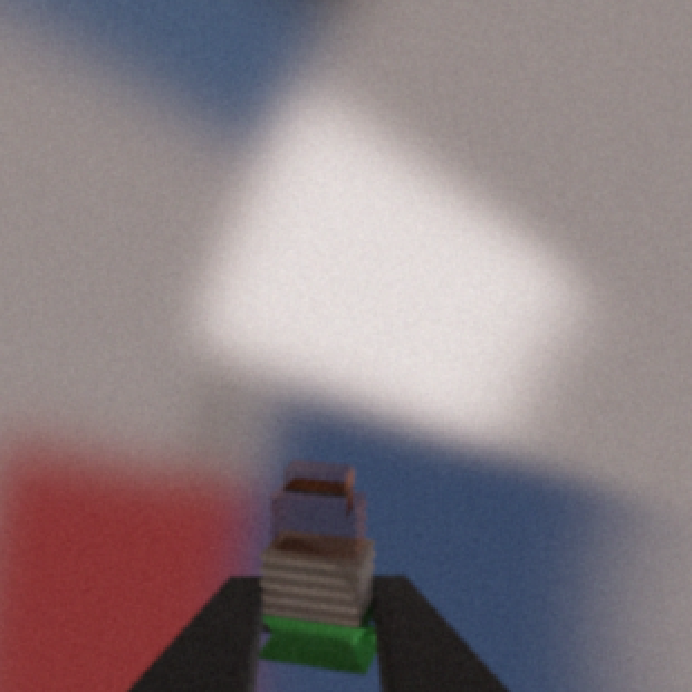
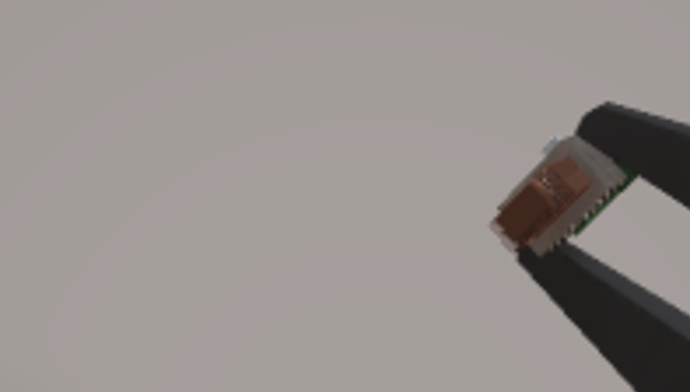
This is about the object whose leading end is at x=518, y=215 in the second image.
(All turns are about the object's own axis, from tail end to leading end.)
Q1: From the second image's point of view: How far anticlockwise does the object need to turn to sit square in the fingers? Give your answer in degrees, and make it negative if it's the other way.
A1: 16.5
